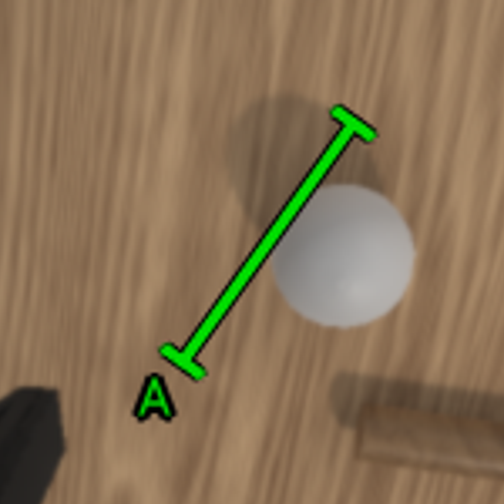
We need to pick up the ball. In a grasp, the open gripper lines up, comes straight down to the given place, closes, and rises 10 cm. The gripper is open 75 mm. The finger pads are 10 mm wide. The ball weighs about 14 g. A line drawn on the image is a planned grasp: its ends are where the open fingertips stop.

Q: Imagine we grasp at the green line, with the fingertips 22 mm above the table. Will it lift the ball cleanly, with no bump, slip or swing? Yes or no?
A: No
